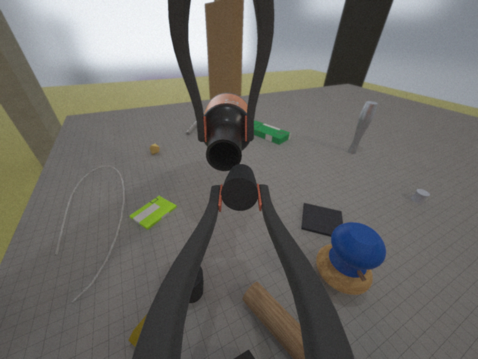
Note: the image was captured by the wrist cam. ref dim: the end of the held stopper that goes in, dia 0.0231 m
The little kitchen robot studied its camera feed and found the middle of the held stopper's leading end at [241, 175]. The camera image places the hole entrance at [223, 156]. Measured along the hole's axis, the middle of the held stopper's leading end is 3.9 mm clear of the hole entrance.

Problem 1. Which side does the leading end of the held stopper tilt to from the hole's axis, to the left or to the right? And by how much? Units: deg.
4 deg right

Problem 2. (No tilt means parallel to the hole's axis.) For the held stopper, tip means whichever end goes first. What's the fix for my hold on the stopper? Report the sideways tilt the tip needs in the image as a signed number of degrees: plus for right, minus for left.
-4°

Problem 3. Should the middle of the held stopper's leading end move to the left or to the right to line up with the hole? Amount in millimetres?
14 mm left

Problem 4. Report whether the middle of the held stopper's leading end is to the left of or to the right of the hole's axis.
right

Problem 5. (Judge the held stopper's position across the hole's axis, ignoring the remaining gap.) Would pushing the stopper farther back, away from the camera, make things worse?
Yes

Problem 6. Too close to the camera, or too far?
Too far.

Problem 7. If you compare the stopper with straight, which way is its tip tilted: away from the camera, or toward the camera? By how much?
Away from the camera, 11 degrees

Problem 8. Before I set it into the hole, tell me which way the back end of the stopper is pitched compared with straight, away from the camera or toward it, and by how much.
Toward the camera by 11°

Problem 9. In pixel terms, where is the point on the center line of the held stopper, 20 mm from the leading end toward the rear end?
[240, 186]

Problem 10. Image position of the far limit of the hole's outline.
[223, 168]

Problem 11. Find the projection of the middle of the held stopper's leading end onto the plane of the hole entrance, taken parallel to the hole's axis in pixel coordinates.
[241, 173]

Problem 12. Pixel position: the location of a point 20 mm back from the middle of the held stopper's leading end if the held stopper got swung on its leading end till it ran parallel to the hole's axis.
[241, 191]

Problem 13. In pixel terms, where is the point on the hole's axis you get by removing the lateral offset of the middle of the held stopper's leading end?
[223, 158]
